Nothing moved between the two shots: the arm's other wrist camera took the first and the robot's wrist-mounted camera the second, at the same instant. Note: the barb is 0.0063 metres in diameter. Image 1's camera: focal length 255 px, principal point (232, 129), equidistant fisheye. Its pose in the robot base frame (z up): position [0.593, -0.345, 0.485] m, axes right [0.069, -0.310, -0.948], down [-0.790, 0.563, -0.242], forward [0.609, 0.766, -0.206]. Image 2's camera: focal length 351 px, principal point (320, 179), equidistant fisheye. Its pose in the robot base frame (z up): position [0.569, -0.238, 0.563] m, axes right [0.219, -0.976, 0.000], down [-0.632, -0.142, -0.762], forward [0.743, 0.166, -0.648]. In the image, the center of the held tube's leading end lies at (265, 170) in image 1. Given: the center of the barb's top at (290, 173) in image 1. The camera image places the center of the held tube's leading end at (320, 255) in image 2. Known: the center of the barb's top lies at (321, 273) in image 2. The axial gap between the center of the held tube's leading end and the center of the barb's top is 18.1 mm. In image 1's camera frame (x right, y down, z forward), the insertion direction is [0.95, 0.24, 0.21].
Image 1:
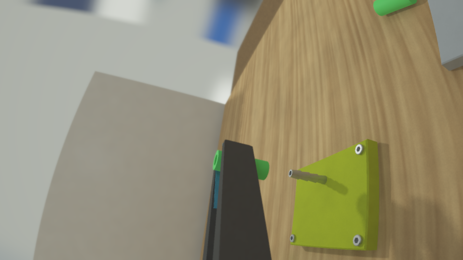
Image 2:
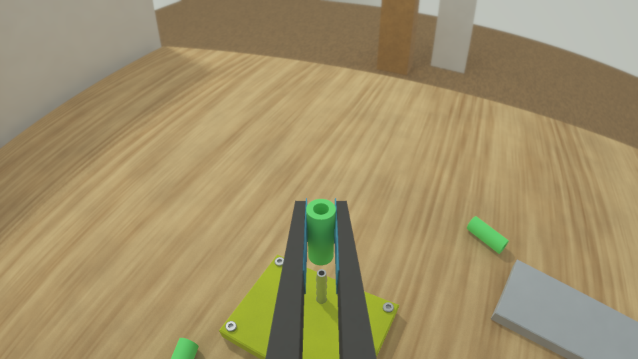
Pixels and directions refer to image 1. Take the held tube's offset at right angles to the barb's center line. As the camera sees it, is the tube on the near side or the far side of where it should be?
the near side
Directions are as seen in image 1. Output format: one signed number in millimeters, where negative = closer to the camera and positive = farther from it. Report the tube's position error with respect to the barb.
-1
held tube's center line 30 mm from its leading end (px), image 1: (219, 160)
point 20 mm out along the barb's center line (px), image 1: (262, 167)
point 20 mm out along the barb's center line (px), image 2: (321, 249)
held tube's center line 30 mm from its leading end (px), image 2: (320, 212)
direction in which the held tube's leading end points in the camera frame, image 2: [0.00, 0.76, 0.65]
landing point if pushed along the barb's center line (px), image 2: (320, 276)
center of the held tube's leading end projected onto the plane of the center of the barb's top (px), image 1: (290, 176)
